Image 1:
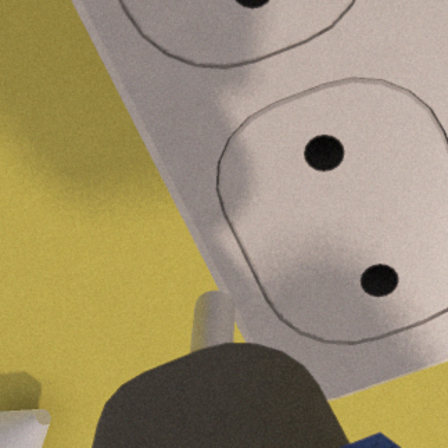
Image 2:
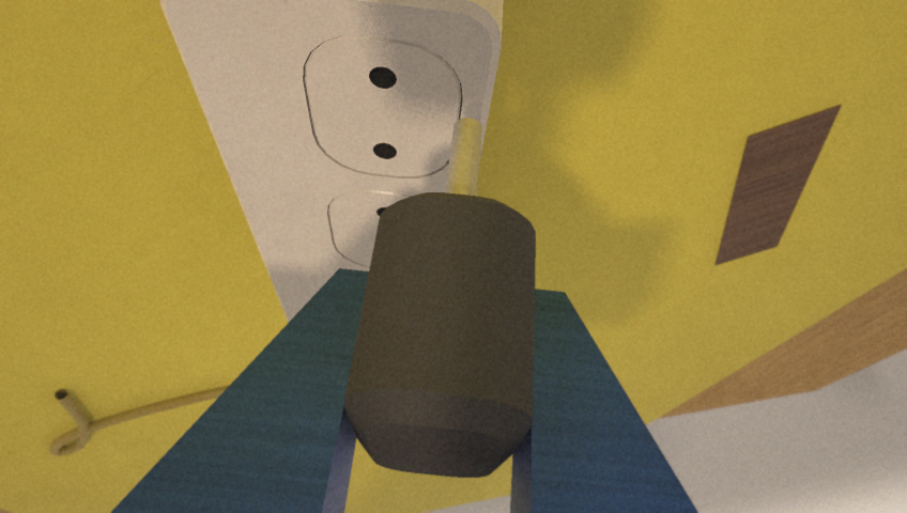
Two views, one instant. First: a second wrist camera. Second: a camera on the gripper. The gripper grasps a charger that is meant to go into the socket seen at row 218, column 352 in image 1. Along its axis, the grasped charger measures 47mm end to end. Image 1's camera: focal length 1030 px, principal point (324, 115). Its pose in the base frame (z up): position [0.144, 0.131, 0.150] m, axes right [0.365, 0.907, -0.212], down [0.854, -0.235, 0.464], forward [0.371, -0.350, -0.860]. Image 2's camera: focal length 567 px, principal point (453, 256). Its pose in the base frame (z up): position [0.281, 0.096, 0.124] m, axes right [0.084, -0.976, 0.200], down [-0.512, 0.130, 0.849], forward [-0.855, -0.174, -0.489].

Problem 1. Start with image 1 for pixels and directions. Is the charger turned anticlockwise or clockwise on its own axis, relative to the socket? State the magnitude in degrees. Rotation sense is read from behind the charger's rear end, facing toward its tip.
anticlockwise, 2 degrees

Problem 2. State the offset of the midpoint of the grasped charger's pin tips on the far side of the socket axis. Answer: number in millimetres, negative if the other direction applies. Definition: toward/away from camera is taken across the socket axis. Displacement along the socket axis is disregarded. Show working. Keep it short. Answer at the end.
Image 1: tip at (251, 370), socket at (352, 218)
Image 2: tip at (463, 166), socket at (383, 117)
Let g be the gap along the axis, d the offset away from image 1's camera, and s the offset to the right in image 1
s ≈ -12.6 mm
In image 1 it looks 15.3 mm out along the axis: 0.48 g + 0.87 d + 0.09 s = 15.3
In image 2 it looks 4.9 mm out along the axis: 0.72 g - 0.68 d - 0.13 s = 4.9
Solving: g = 14.7 mm, d = 10.8 mm
Answer: 10.8

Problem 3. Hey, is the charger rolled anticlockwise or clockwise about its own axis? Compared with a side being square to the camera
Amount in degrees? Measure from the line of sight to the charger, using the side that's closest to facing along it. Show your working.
Across its tip, its midline runs from (234, 377) to (268, 364)
Square to the camera, that would run from (232, 370) to (270, 370)
So it's rolled about 26° anticlockwise
Answer: anticlockwise, 26 degrees
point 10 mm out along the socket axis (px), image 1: (358, 260)
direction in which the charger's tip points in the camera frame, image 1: [-0.06, -0.37, 0.93]
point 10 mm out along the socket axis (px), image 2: (376, 157)
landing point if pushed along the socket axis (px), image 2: (469, 103)
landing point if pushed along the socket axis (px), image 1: (254, 299)
